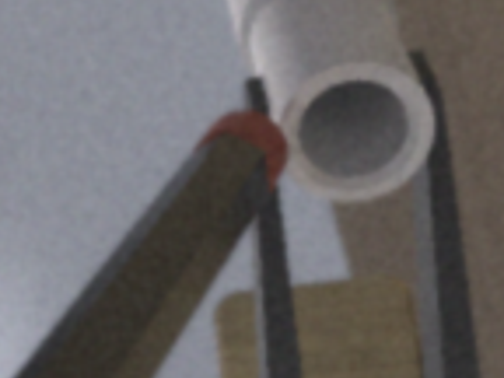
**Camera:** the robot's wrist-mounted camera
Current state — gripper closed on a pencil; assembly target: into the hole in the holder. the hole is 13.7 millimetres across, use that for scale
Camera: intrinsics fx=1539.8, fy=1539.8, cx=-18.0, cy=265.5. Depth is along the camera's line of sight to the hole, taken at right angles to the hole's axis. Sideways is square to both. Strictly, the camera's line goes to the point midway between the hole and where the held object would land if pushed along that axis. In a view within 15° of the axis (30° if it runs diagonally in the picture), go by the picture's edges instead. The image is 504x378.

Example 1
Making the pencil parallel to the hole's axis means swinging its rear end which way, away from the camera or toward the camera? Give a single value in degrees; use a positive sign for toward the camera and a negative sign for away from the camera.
-13
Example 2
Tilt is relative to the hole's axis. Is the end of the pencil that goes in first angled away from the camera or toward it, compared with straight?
away
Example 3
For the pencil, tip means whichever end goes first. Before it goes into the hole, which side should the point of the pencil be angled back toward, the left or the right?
It should be angled back toward the left.
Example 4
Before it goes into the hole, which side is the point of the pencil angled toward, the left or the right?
It's angled toward the right.
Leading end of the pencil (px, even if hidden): (248, 147)
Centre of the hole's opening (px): (354, 133)
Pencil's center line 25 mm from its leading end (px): (194, 224)
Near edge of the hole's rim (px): (342, 86)
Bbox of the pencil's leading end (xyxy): [214, 114, 282, 179]
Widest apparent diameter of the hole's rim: 113 px
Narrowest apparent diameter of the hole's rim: 96 px
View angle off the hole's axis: 29°
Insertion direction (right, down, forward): [0.04, -0.52, 0.85]
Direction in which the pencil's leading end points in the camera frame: [0.38, -0.40, 0.84]
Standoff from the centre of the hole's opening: 3.7 mm
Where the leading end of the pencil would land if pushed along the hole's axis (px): (245, 133)
